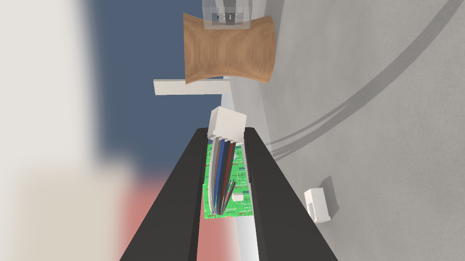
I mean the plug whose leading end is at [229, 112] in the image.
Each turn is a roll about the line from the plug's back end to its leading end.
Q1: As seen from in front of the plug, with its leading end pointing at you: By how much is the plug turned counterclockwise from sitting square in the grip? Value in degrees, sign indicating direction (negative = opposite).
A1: 27

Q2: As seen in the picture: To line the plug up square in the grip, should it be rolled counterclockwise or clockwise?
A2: Counterclockwise

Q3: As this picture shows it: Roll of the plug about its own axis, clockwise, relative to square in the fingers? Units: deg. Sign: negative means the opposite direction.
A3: 27

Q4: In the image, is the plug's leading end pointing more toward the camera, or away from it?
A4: Away
